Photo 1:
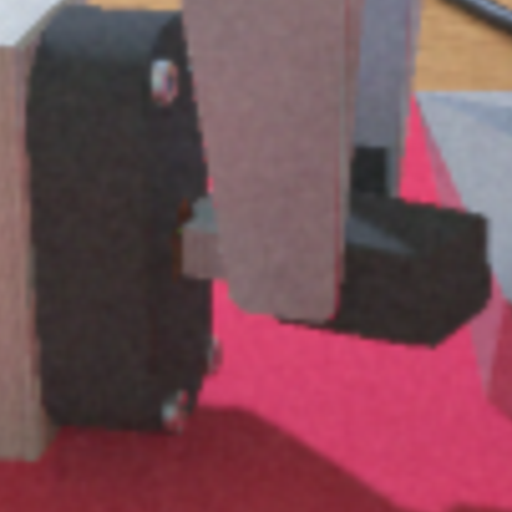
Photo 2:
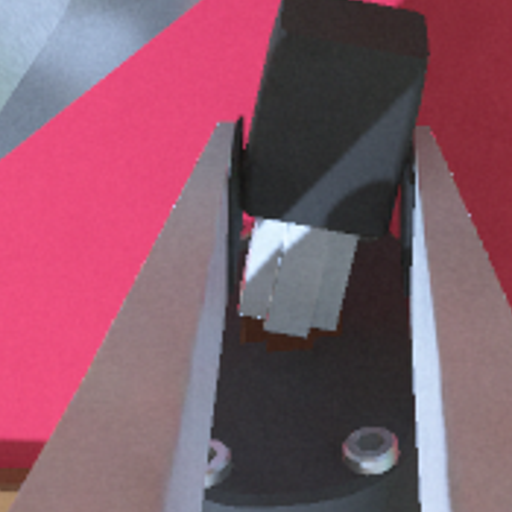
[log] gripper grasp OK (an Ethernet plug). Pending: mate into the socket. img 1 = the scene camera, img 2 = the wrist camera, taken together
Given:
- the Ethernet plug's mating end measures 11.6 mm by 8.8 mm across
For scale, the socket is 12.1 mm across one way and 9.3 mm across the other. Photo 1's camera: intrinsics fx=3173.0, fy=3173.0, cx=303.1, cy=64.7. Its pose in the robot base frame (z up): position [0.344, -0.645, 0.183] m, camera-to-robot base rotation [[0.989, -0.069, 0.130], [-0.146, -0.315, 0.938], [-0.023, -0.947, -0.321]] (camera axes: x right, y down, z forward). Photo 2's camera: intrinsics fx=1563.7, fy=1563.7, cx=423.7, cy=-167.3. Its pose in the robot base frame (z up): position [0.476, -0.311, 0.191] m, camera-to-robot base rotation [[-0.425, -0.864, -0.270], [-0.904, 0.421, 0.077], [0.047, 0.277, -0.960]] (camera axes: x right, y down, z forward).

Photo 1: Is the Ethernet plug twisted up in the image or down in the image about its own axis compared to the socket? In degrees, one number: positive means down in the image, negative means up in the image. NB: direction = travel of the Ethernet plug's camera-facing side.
0
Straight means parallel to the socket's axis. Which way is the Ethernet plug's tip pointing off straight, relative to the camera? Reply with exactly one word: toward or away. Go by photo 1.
away
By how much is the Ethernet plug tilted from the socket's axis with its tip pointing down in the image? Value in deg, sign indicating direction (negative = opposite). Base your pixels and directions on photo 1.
-5
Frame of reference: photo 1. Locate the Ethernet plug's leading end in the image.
[204, 236]
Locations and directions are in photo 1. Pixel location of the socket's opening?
[184, 243]
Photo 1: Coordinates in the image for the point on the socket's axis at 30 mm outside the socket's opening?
[406, 258]
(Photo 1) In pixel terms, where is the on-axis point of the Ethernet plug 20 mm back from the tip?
[336, 259]
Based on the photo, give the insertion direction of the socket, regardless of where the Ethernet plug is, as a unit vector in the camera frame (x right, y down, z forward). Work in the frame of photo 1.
[-0.97, -0.05, 0.23]
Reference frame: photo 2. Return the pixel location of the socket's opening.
[291, 322]
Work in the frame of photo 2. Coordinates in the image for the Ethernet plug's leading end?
[287, 308]
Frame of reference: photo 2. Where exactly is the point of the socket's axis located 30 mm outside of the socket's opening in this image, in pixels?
[270, 95]
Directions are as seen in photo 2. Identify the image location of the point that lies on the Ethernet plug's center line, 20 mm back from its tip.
[322, 161]
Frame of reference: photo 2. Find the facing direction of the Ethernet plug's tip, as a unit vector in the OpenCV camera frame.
[-0.23, 0.93, 0.28]
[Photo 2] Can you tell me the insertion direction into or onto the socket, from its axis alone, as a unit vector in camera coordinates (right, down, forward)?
[0.06, 0.96, 0.28]
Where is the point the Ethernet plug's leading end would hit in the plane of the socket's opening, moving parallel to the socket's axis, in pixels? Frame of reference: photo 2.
[289, 327]
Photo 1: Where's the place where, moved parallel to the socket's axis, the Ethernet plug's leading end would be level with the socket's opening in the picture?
[184, 234]
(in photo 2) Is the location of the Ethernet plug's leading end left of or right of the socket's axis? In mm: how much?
0.4 mm left
